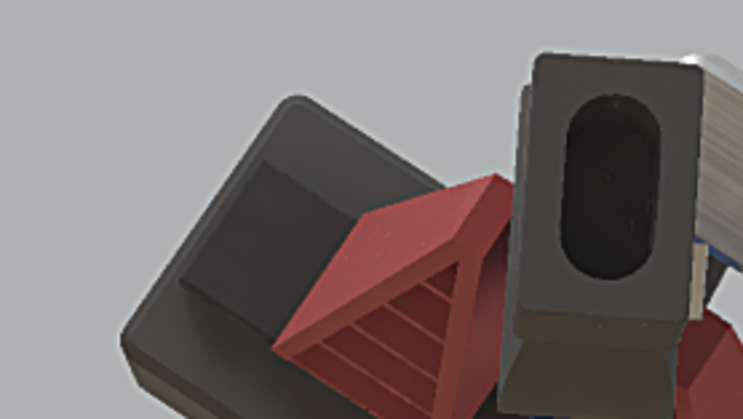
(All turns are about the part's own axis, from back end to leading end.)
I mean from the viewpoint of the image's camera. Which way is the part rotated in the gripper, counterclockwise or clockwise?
counterclockwise
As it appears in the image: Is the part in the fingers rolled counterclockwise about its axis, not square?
yes
